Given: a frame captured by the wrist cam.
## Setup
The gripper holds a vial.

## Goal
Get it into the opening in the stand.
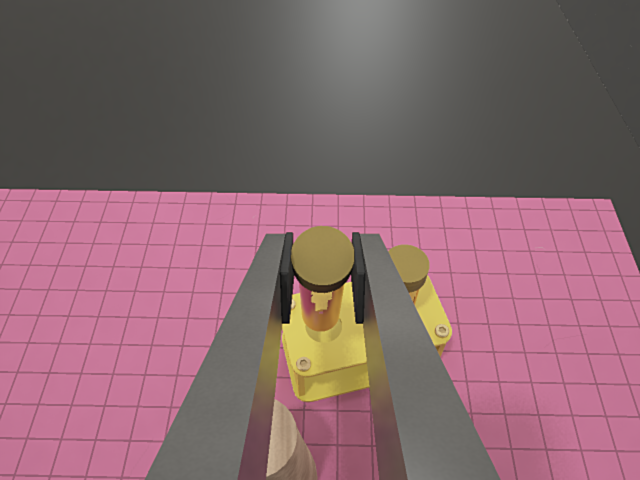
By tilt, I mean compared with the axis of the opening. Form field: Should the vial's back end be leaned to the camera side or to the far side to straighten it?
The back end should be leaned 14° to the far side.
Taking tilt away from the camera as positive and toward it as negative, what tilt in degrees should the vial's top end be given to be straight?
+14°
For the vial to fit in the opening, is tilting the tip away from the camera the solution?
No
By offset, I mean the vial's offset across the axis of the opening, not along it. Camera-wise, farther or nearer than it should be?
Nearer
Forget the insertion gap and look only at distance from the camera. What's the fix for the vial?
Move it away from the camera.
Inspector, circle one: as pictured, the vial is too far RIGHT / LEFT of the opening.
Left
